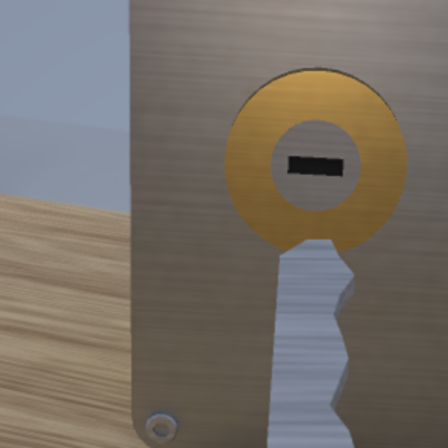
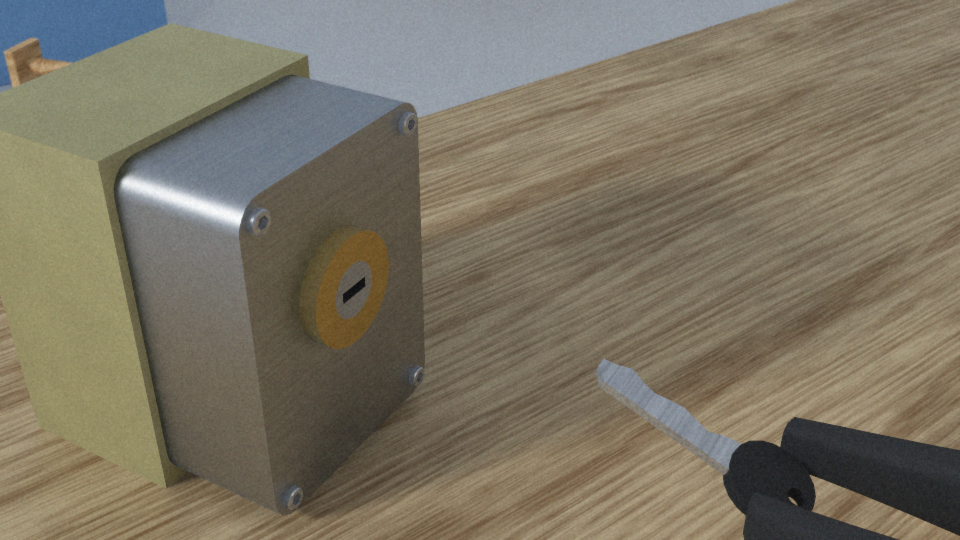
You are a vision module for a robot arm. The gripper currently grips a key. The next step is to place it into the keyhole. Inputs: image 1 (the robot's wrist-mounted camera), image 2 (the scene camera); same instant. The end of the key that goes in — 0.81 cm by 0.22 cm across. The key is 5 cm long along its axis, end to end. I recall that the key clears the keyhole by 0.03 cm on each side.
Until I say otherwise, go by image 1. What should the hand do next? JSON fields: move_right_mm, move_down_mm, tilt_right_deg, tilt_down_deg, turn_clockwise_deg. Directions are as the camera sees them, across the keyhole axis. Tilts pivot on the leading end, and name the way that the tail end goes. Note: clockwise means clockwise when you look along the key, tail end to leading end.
{"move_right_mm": -0.2, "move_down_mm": 2.3, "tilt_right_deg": 1, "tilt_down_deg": -22, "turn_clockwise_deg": 3}
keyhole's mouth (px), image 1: [315, 166]
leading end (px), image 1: [319, 247]
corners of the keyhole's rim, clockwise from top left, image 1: [288, 155], [344, 158], [342, 176], [287, 173]
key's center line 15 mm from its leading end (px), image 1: [317, 338]
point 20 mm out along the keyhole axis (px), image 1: [316, 191]
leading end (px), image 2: [599, 365]
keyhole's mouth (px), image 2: [354, 290]
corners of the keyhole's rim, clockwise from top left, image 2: [342, 294], [364, 276], [365, 286], [343, 304]
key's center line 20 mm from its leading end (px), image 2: [680, 422]
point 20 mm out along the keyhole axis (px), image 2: [426, 315]
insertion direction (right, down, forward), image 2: [-0.87, -0.27, 0.42]
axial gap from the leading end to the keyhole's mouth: 62.2 mm
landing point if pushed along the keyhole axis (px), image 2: [353, 281]
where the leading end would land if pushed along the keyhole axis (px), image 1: [317, 151]
